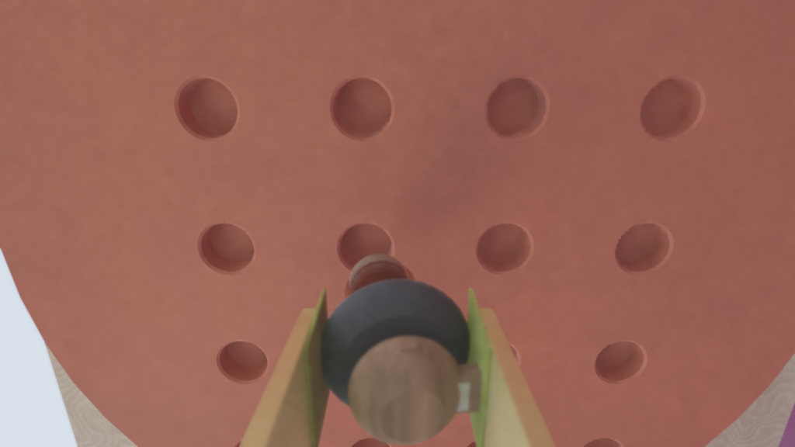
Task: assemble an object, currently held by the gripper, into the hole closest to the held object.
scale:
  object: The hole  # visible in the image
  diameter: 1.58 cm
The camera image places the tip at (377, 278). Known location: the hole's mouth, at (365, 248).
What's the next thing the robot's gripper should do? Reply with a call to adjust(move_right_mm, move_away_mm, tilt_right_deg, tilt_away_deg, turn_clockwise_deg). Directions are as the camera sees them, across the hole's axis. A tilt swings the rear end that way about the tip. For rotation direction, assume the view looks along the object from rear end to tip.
adjust(-4.4, -1.4, -9, 1, 0)
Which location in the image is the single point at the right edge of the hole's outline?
(392, 252)
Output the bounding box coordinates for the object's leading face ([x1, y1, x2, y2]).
[350, 254, 404, 302]
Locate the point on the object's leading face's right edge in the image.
(404, 280)
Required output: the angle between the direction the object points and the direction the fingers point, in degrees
9.1°
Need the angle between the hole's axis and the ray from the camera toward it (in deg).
23.6°
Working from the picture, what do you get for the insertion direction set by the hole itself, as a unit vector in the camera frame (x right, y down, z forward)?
[0.00, -0.34, 0.94]
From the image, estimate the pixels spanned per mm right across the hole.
3.3
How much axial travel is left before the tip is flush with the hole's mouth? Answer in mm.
16 mm
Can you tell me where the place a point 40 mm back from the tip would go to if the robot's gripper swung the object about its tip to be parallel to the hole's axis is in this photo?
(368, 377)
